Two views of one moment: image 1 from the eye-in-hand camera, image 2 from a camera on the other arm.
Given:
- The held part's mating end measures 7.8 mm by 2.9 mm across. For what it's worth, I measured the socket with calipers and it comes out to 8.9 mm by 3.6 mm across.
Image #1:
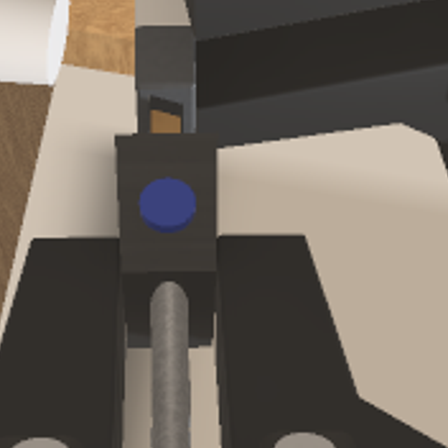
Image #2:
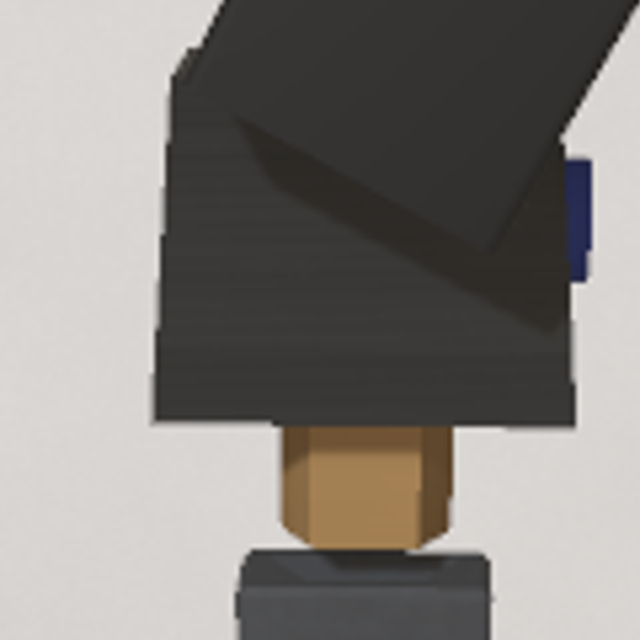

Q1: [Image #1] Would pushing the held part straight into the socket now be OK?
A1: Yes. It's lined up and straight, so slide it straight in.
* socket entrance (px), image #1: (166, 119)
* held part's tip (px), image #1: (166, 130)
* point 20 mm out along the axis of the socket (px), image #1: (169, 290)
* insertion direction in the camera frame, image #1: [-0.02, -0.88, 0.47]
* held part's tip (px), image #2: (365, 540)
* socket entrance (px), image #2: (365, 568)
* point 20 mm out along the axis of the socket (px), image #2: (367, 120)
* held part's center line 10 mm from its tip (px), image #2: (366, 322)
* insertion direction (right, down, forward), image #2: [0.00, 0.92, 0.40]
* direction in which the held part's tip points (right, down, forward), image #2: [0.00, 0.92, 0.40]
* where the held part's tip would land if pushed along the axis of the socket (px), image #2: (365, 568)
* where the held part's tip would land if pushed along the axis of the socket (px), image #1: (166, 119)
